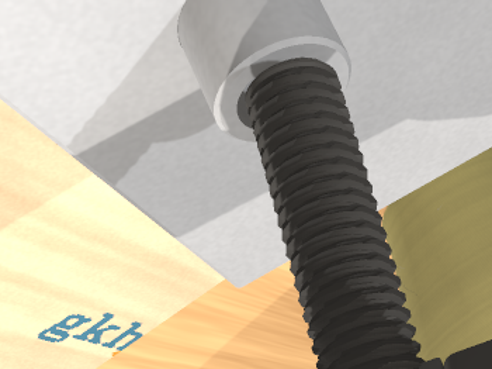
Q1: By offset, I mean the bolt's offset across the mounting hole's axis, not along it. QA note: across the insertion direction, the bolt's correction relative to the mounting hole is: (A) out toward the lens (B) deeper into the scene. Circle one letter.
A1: B

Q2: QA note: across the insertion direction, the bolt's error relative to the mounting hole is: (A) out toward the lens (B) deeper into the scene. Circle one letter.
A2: A

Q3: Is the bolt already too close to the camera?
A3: Yes

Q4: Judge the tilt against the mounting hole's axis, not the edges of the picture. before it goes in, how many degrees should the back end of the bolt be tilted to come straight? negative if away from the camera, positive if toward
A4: +2°

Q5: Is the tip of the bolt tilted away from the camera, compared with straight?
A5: No

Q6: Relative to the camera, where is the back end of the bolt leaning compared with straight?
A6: Away from the camera

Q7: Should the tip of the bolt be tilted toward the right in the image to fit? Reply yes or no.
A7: no
